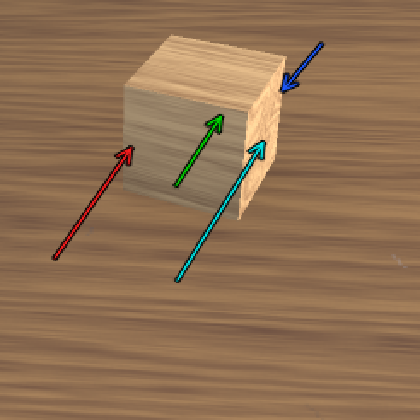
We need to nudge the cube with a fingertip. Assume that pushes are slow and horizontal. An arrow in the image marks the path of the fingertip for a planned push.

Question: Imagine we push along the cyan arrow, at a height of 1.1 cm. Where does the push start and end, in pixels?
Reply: From [177, 280] to [262, 143]

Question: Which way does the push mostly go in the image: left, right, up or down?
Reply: up

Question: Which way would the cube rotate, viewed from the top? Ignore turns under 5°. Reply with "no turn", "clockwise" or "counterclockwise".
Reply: counterclockwise
